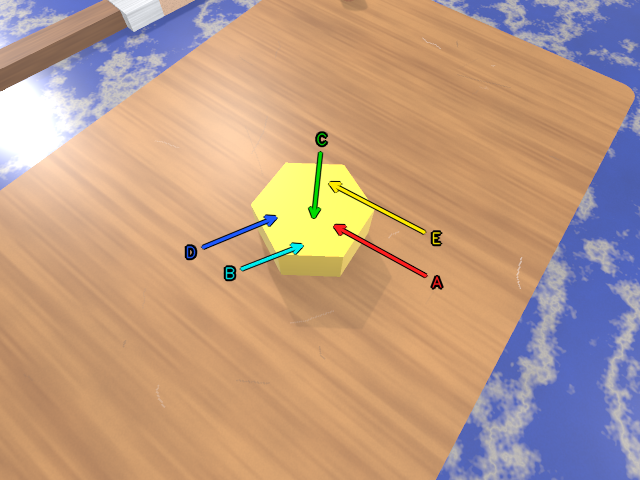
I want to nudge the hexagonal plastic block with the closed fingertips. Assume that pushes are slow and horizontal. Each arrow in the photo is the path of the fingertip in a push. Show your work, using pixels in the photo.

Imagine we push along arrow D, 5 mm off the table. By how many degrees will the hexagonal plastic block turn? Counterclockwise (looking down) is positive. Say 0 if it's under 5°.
Center of mass: (312, 219)
Path: (203, 247) to (274, 217)
Looking along the push, its line passes 13 mm left of the center of mass.
Pushing on the left turns it clockwise.
Answer: -15
